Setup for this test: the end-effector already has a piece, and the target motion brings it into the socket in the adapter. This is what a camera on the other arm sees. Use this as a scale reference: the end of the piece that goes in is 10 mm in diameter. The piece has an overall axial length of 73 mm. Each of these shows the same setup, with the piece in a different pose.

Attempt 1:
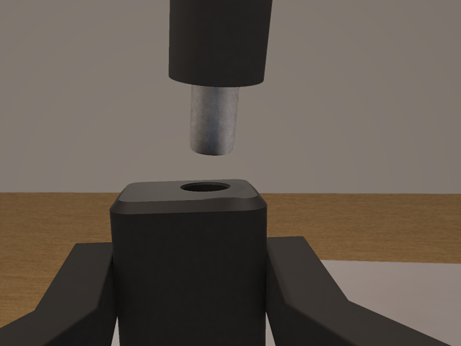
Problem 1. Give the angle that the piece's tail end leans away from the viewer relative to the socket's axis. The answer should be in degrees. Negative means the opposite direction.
-13
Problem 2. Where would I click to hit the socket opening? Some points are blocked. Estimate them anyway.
[205, 186]

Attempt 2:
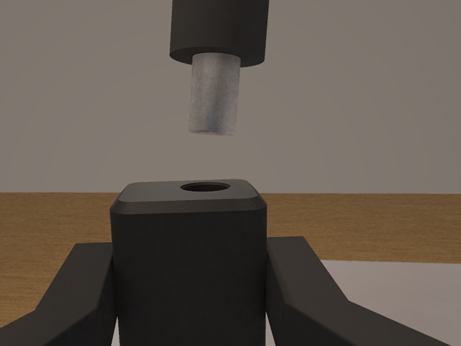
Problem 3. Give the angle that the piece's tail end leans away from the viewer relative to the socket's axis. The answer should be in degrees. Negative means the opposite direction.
7
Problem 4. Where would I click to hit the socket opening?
[205, 186]

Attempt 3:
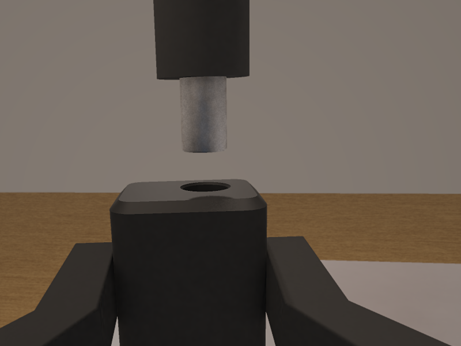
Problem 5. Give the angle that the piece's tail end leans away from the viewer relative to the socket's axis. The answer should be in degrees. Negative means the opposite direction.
0
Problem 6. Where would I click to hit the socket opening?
[205, 186]

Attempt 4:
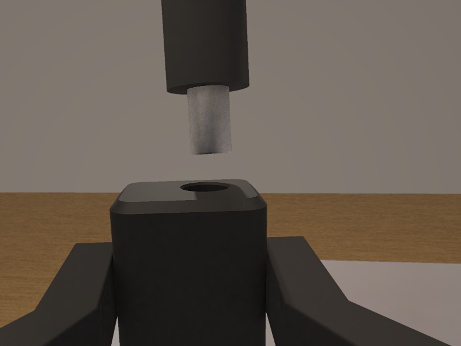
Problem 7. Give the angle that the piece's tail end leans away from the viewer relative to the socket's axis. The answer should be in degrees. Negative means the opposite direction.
7
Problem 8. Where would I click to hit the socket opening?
[205, 186]

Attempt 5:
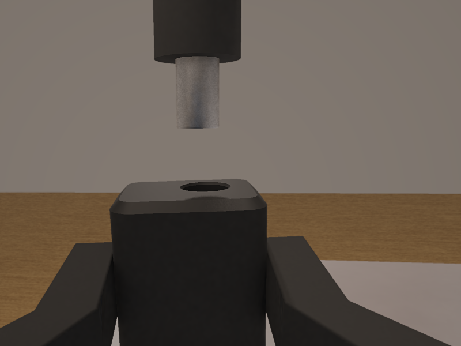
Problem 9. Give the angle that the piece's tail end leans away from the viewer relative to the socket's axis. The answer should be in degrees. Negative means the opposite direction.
3
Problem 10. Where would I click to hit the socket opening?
[205, 186]

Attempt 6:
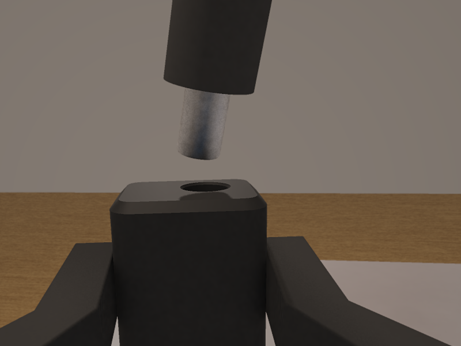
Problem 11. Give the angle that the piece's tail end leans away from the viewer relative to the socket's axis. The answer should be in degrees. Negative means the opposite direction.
-10
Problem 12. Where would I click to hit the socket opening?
[205, 186]

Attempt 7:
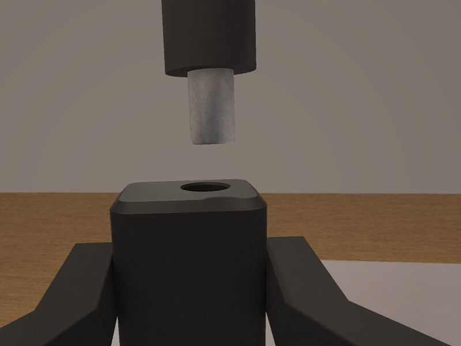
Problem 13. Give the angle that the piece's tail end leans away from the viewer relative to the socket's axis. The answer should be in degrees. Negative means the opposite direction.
4
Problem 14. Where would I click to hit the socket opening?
[205, 186]

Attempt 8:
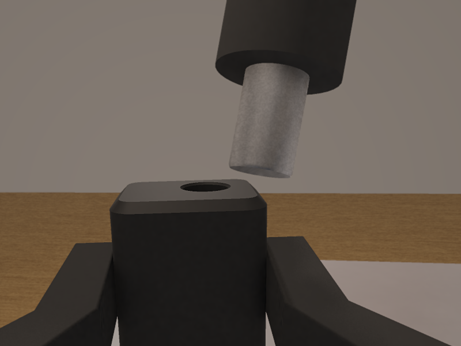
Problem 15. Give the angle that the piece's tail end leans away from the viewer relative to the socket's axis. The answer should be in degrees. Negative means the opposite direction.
16
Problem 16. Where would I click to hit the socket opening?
[205, 186]
